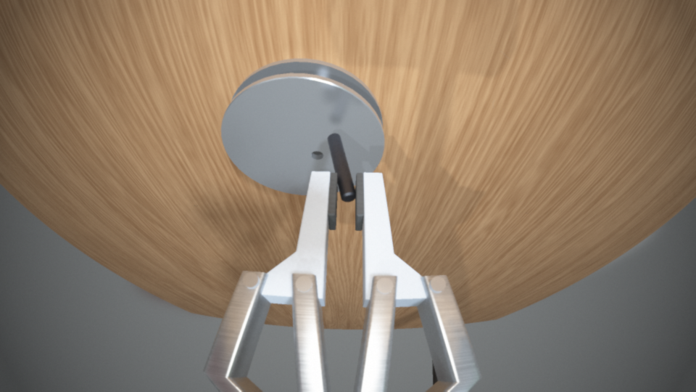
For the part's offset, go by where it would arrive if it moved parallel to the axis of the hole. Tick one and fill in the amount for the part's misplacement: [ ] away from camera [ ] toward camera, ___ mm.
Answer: Toward camera, 18.1 mm
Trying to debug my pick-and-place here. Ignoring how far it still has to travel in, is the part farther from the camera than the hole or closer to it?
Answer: Closer
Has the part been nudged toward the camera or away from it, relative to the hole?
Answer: Toward it
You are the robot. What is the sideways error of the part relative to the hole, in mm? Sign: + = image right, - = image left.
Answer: +6.5 mm
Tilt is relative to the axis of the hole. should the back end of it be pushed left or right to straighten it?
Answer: left
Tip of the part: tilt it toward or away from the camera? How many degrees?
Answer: Toward, 2°
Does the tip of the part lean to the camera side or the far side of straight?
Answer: It leans to the far side, by 2°.
